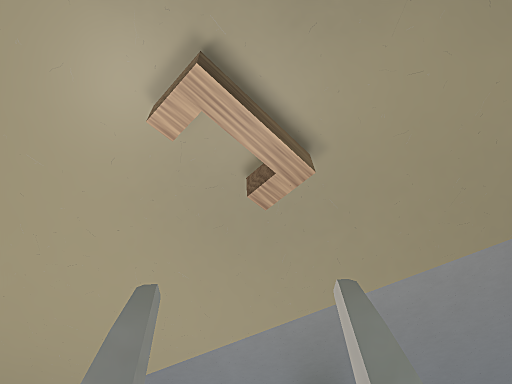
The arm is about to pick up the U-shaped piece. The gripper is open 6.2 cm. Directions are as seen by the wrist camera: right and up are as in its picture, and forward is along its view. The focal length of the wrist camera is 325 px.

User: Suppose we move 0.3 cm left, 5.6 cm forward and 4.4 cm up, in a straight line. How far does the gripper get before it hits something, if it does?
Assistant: All the way

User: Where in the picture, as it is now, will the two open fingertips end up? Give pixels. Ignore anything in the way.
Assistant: (184, 172) and (302, 171)
